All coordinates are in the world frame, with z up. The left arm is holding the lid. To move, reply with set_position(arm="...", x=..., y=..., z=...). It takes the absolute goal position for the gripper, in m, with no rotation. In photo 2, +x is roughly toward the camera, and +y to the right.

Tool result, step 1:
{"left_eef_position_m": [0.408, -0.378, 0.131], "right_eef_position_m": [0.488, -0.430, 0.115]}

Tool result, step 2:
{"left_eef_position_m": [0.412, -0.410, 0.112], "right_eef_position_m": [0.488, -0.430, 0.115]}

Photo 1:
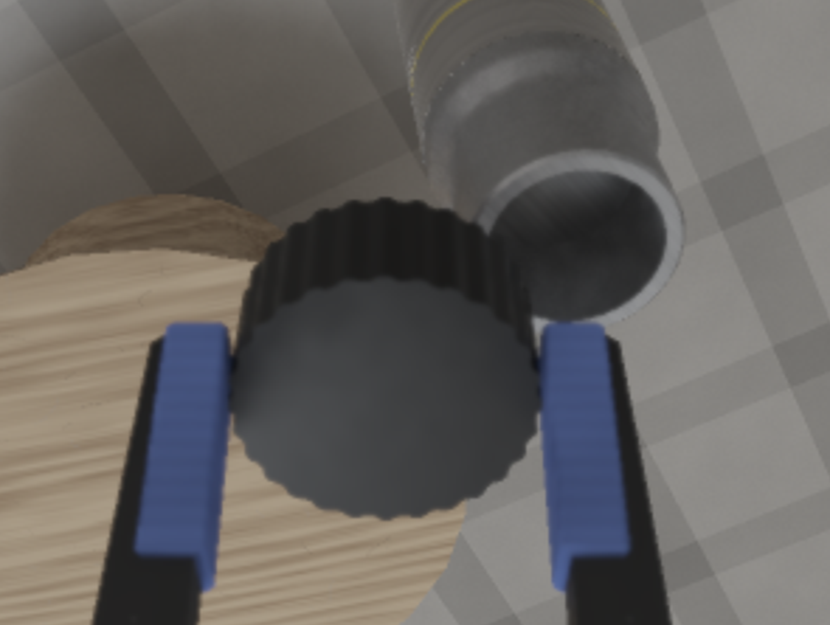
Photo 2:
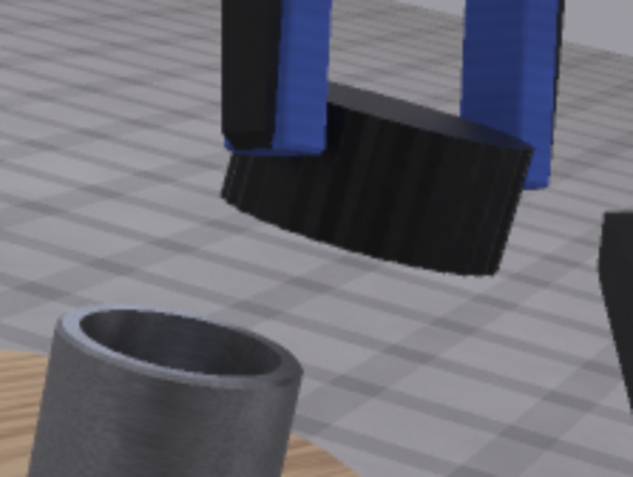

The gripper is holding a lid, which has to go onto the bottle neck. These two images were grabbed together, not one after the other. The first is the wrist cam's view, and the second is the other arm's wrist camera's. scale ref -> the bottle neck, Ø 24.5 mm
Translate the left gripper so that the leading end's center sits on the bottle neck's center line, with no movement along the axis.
set_position(arm="left", x=0.428, y=-0.424, z=0.112)
